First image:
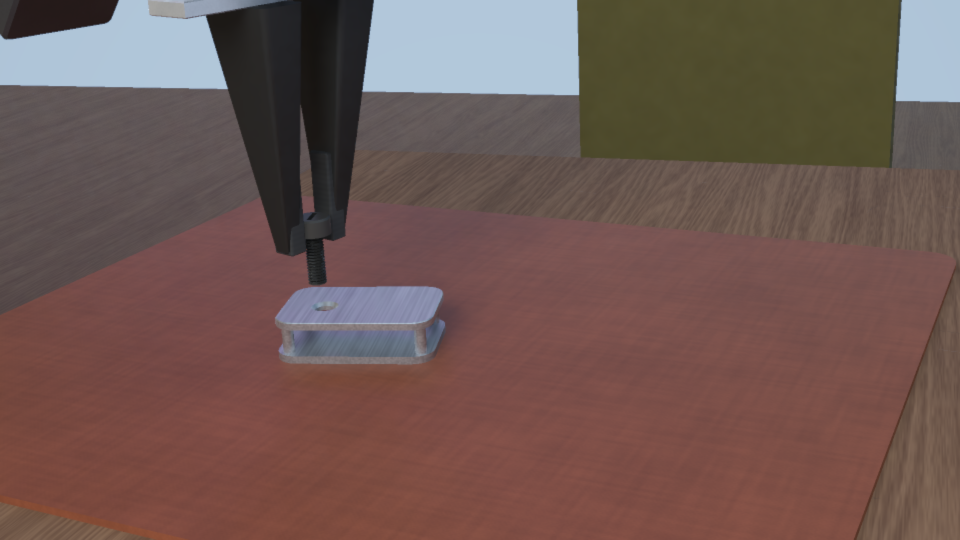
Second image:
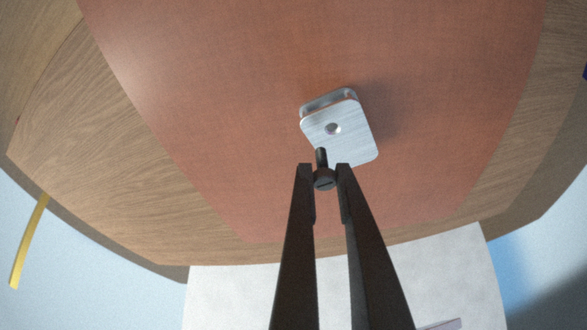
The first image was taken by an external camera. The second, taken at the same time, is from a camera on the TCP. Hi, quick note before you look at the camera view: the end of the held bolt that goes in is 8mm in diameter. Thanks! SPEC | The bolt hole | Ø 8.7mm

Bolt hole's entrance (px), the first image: (324, 306)
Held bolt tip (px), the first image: (317, 282)
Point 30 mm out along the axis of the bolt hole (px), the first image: (318, 240)
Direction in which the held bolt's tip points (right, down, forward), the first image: [0.05, 0.95, 0.32]
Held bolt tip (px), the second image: (320, 150)
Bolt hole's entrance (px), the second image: (332, 128)
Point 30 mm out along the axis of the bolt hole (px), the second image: (339, 159)
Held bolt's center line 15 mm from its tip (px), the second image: (322, 167)
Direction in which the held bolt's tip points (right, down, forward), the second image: [0.00, -0.76, 0.65]
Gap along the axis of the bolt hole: 15 mm
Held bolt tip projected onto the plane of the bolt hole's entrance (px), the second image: (318, 135)
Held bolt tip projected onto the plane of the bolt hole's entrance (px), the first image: (321, 316)

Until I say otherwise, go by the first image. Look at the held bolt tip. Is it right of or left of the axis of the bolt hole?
Left

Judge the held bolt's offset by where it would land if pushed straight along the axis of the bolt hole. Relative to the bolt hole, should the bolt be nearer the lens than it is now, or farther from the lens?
Farther

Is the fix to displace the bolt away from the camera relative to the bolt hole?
Yes
